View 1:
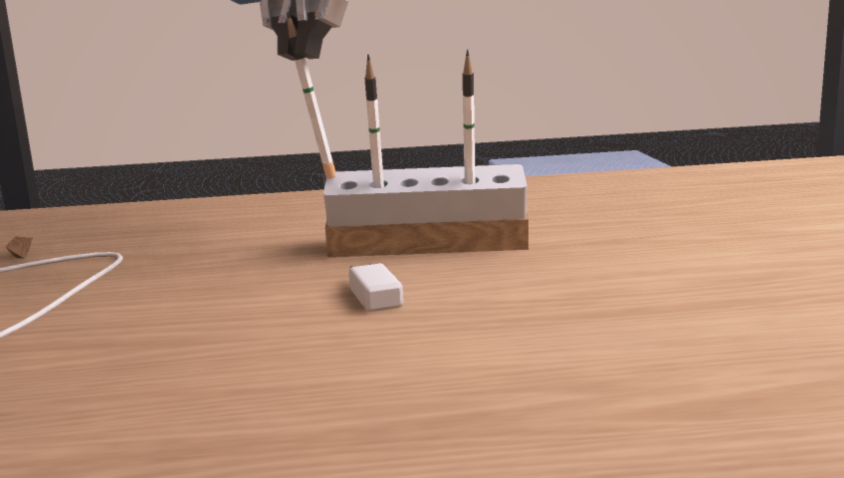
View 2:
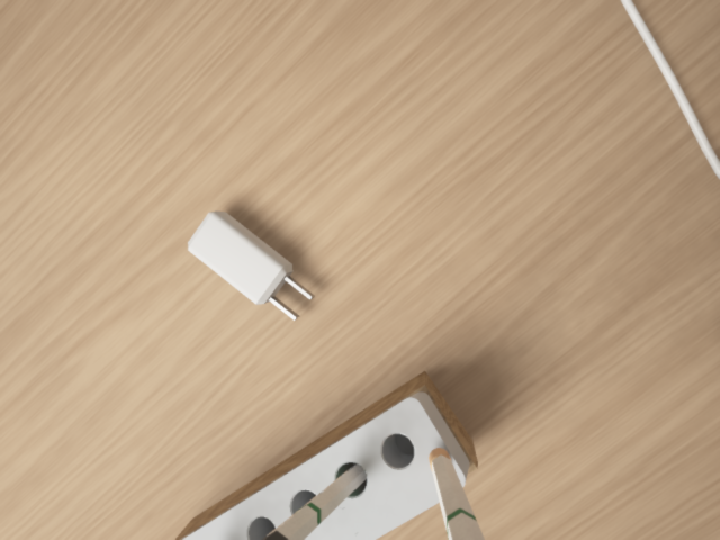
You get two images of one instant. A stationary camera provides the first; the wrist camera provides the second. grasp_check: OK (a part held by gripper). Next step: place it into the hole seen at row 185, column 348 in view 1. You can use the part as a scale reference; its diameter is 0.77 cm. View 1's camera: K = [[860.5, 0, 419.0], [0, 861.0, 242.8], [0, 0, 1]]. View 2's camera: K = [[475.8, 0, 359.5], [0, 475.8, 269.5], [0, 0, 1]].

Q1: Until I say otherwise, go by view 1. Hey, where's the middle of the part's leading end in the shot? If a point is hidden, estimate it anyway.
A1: (331, 177)

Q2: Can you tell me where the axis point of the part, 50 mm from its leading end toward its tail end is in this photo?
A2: (314, 112)

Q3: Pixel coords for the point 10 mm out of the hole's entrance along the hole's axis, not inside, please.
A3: (347, 172)

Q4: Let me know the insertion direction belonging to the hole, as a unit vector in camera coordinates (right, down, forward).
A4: [0.05, 0.86, 0.52]

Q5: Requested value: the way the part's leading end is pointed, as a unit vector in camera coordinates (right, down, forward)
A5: [0.20, 0.89, 0.41]

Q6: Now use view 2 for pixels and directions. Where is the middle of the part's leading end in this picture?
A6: (439, 457)

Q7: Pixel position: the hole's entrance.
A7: (398, 451)

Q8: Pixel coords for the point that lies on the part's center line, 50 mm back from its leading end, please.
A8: (453, 502)

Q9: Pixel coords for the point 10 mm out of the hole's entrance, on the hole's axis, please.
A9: (392, 456)

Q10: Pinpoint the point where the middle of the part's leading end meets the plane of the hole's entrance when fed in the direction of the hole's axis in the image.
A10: (439, 456)

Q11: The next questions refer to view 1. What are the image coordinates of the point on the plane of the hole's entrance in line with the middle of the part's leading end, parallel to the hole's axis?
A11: (331, 180)

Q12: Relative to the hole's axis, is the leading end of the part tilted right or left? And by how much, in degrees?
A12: right, 8°

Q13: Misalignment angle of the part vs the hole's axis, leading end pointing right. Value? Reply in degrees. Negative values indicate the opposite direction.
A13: 8

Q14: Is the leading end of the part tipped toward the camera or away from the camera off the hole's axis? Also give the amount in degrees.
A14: toward, 8°

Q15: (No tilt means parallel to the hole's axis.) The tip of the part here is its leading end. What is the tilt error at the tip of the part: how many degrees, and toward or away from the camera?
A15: 8° toward the camera

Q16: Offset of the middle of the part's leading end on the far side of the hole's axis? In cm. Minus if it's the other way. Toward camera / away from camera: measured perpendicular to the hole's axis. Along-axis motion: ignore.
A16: 1.09

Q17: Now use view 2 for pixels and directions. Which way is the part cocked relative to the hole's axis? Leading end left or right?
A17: left
